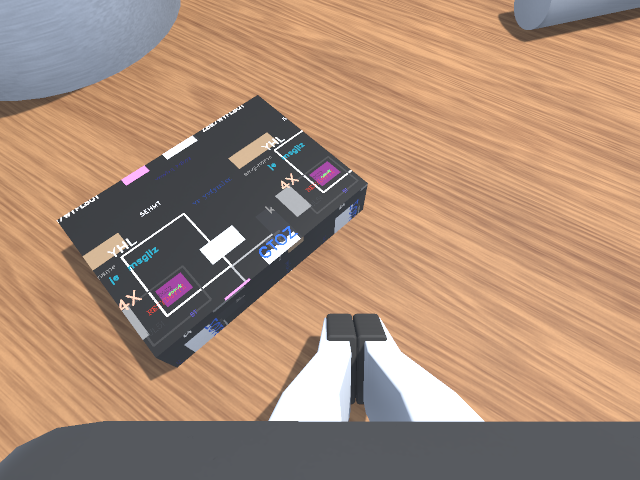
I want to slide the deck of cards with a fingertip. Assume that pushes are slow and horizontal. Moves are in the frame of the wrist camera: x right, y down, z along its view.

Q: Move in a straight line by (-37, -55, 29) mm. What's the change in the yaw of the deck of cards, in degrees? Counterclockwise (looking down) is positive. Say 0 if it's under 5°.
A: 34

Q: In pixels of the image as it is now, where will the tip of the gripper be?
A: (252, 186)

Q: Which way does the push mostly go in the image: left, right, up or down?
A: up

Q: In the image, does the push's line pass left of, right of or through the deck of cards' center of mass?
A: Right of it

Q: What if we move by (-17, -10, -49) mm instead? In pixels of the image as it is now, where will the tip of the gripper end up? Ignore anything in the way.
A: (281, 367)
